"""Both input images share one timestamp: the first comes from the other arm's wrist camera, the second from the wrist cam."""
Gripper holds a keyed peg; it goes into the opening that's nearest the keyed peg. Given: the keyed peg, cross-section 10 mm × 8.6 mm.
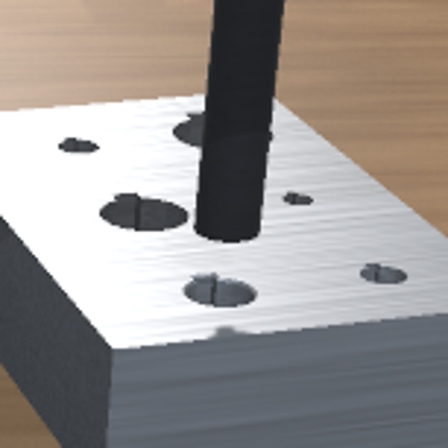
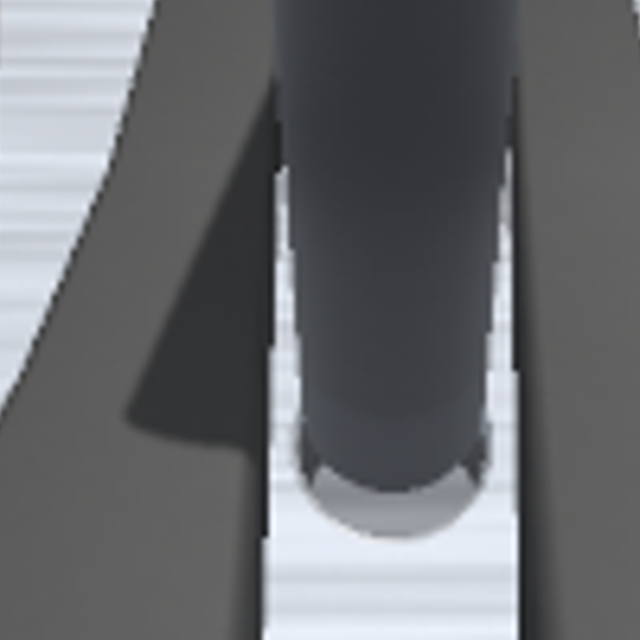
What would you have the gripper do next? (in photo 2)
It's lined up and straight, so slide it straight in.
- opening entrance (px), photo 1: (220, 292)
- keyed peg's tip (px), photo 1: (226, 230)
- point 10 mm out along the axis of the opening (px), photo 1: (227, 220)
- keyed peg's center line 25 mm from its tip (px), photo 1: (245, 39)
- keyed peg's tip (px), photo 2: (393, 402)
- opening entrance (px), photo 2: (392, 444)
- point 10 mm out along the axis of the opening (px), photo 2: (392, 395)
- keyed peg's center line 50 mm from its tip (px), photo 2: (395, 70)
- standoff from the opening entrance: 8.7 mm
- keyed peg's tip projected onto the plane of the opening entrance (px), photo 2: (392, 445)
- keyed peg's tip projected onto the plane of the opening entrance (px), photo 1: (220, 292)
